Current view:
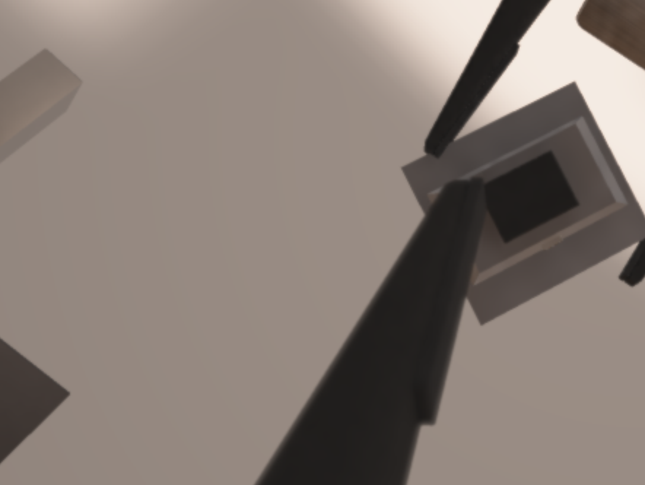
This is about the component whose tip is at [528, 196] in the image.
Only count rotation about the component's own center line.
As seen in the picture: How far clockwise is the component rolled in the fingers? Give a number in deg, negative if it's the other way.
30
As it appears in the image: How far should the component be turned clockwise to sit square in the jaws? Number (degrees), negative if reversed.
-30
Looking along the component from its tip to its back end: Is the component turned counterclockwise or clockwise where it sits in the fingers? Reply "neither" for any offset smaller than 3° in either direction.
Clockwise
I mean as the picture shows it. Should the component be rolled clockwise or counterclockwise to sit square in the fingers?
Counterclockwise
